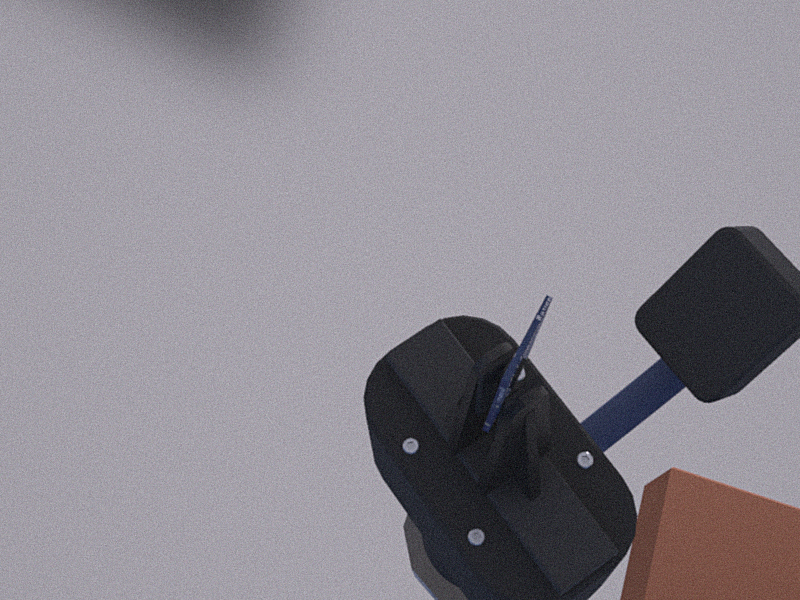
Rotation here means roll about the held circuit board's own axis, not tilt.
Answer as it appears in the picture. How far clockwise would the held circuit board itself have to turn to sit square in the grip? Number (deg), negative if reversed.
27
